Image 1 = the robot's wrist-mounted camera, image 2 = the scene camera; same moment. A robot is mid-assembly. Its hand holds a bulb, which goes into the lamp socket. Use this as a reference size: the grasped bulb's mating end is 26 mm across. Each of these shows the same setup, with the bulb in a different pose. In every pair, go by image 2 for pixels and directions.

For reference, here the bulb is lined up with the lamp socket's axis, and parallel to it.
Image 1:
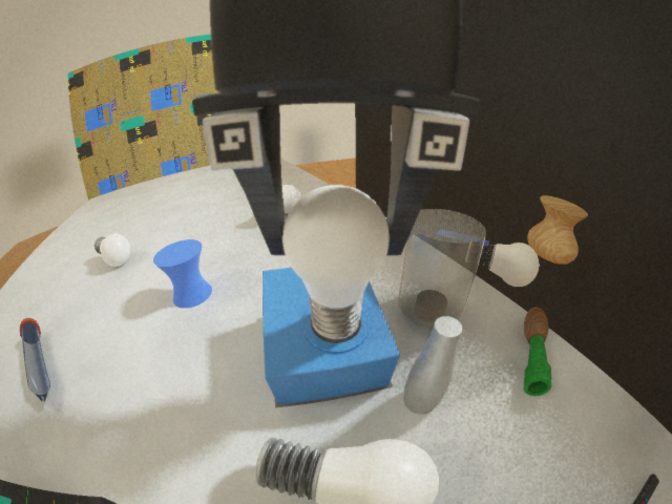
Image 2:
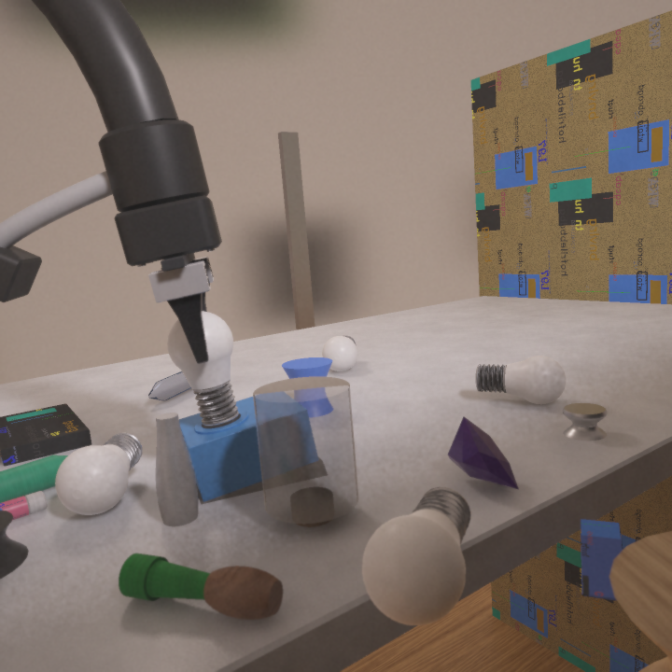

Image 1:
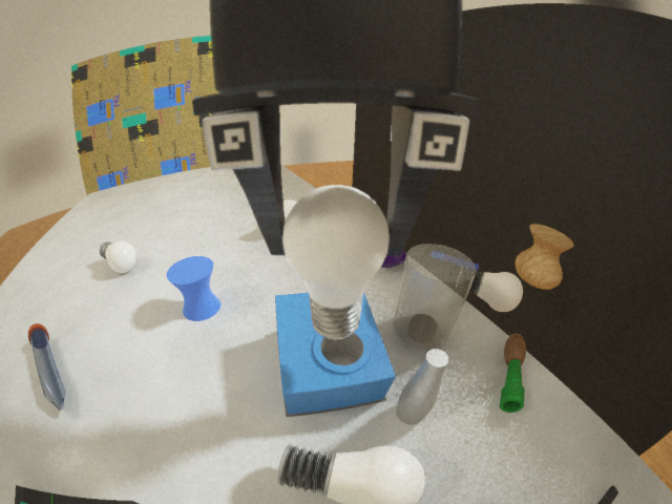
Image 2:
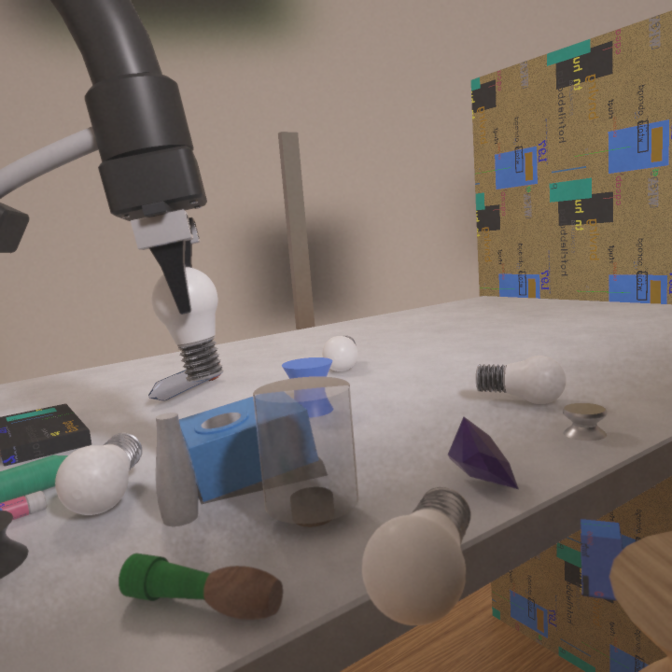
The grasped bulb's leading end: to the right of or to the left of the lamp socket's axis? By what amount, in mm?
Left, 3 mm
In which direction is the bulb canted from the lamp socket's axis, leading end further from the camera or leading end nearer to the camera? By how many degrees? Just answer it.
Nearer, 3°

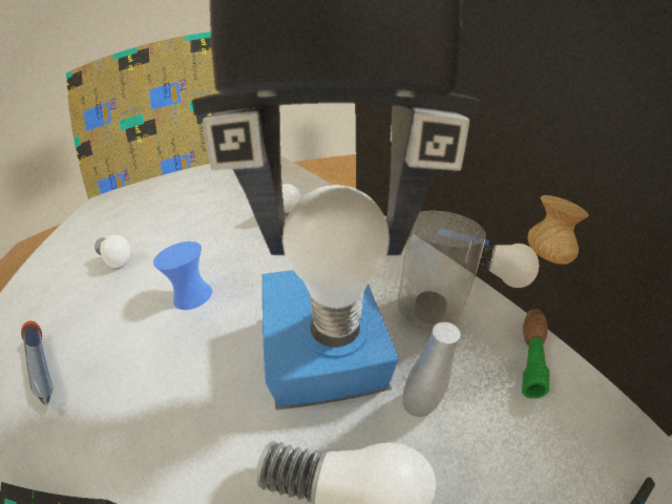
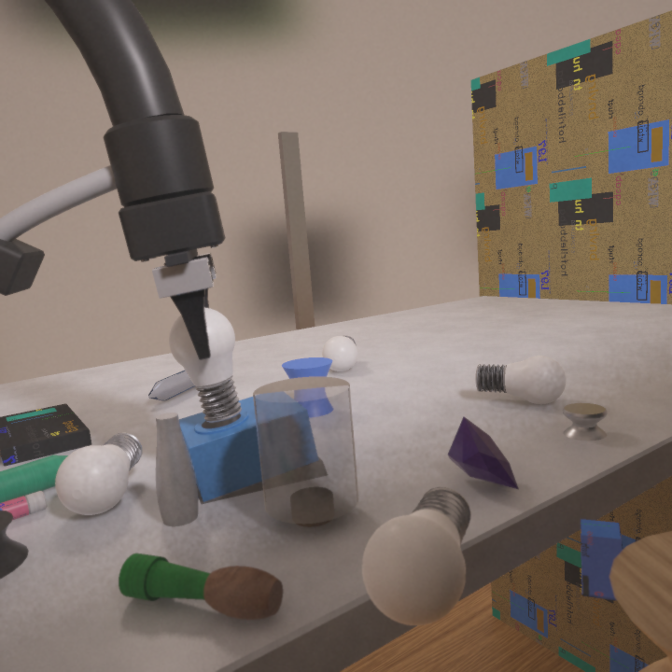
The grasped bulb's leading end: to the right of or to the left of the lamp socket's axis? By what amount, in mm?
Right, 3 mm
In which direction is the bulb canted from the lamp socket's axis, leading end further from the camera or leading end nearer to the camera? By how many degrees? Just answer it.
0°

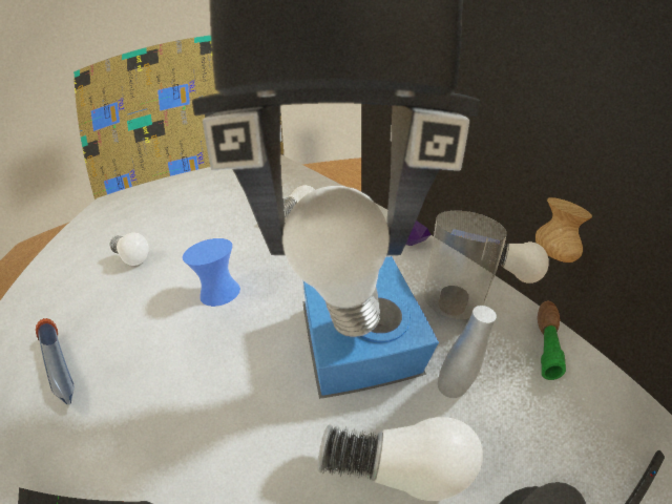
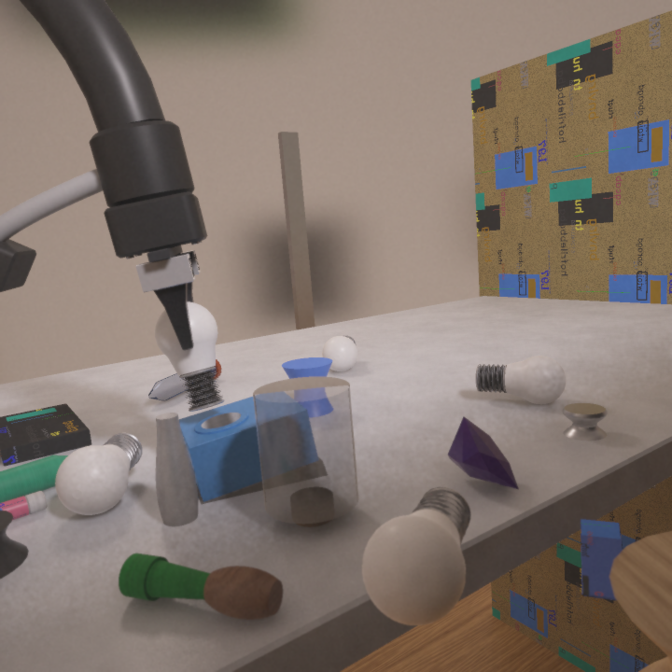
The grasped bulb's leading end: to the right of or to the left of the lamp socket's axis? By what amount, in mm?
Left, 7 mm
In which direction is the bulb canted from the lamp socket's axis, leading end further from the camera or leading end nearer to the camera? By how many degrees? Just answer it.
Nearer, 12°

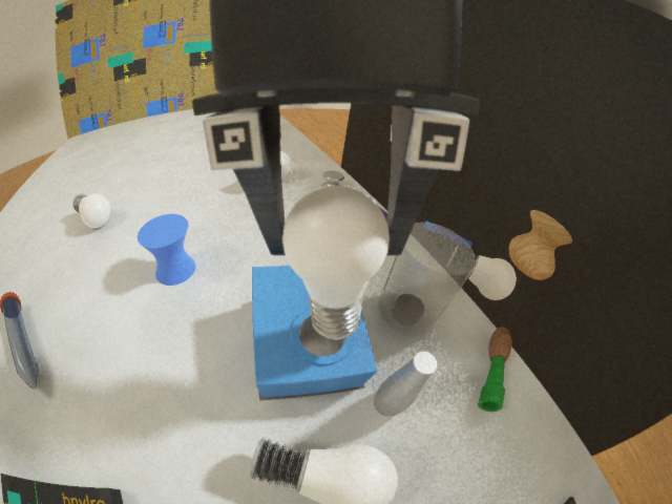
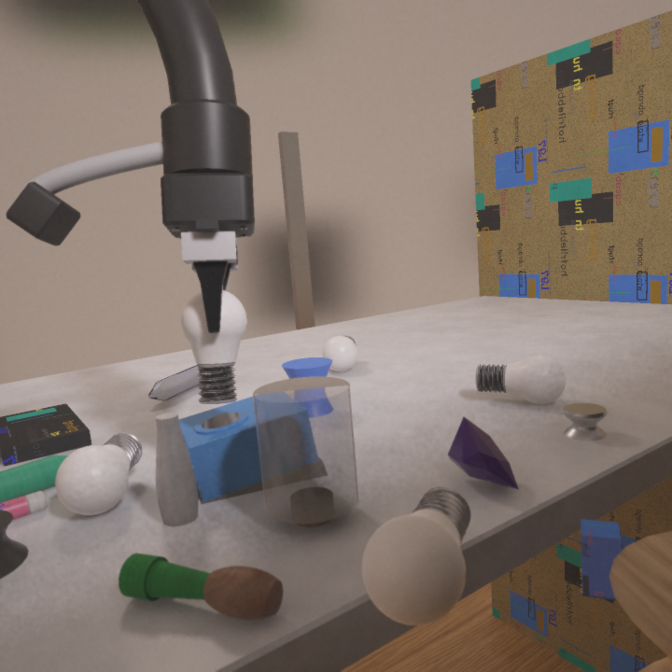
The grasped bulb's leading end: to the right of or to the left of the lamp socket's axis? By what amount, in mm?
Right, 1 mm
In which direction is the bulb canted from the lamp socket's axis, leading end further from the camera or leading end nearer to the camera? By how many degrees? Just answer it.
Nearer, 8°
